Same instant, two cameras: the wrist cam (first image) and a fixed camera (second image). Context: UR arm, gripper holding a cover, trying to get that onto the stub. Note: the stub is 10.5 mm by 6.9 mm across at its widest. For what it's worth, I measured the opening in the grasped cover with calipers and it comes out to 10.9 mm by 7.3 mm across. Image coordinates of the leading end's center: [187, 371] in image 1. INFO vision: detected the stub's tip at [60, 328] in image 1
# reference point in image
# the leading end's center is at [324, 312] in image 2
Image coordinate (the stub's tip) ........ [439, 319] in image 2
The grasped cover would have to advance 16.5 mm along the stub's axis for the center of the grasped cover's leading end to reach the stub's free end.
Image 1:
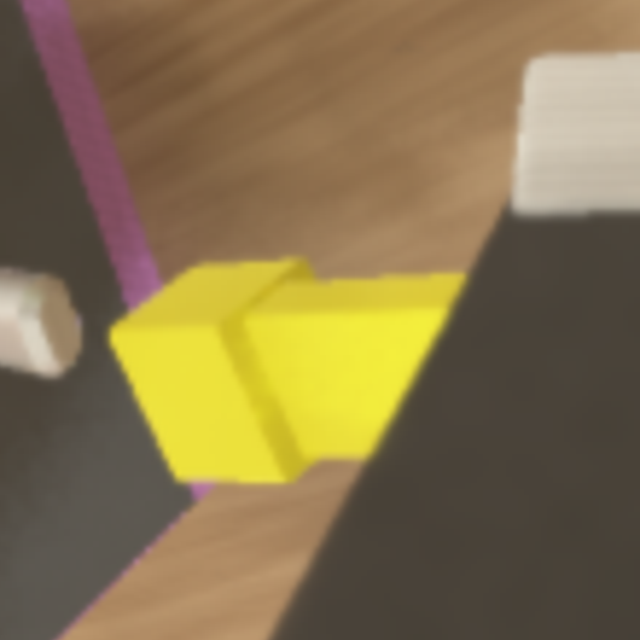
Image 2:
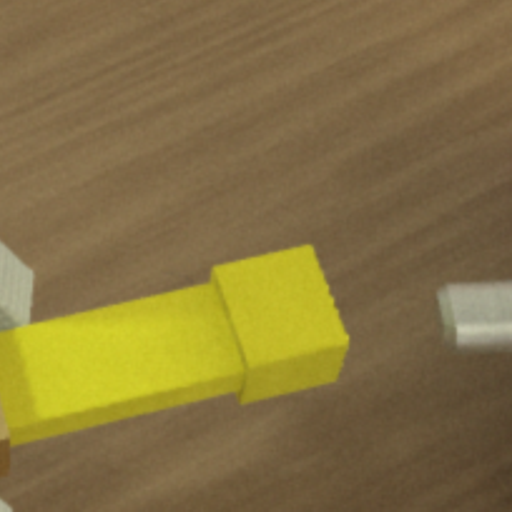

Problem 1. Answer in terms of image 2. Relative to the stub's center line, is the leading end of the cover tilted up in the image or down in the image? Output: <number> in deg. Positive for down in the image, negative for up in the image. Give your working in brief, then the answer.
Leading end at [324, 312]
30 mm back along its center line: [124, 360]
If it were straight, that would be at [116, 322]
The difference has a component of 37.6 px down in the image
At about 7.17 px/mm, that's 37.6 / 7.17 = 5.2 mm
Its rear end leans asin(5.2 / 30) = 10° that way, so its leading end points up in the image
=> -10

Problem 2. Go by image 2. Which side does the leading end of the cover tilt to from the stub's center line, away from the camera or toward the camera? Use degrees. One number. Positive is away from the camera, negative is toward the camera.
7

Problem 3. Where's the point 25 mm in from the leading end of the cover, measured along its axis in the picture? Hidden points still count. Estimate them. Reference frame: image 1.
[379, 368]

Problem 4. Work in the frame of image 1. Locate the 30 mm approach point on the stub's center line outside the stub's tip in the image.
[297, 375]

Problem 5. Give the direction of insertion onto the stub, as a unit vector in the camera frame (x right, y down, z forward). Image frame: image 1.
[-0.83, -0.11, 0.55]

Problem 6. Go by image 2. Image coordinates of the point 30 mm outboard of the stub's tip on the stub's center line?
[231, 329]

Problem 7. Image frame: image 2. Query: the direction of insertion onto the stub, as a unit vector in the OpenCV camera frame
[1.00, -0.04, 0.05]

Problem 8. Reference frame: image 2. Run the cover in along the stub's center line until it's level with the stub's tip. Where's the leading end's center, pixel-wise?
[437, 306]

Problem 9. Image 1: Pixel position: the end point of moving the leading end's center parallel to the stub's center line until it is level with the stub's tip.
[62, 346]

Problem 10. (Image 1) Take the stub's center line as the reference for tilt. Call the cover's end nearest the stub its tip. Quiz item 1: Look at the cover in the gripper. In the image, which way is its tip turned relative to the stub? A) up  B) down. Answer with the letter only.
B

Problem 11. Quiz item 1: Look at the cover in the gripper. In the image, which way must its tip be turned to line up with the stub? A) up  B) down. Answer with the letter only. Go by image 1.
A
